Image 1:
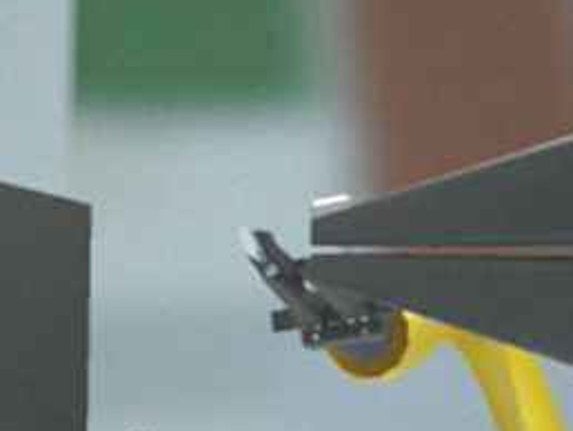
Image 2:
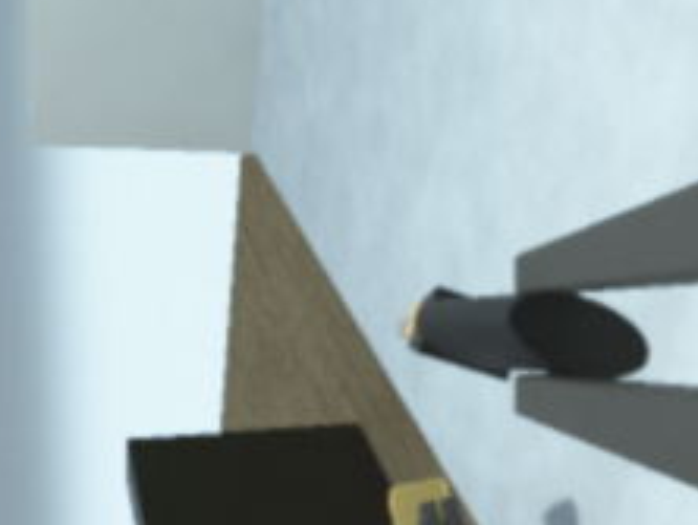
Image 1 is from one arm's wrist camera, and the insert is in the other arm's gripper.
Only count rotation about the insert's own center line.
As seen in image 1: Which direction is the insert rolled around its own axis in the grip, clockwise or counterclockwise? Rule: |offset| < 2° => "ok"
counterclockwise

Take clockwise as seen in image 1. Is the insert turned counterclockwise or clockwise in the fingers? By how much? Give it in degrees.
counterclockwise, 16.7°
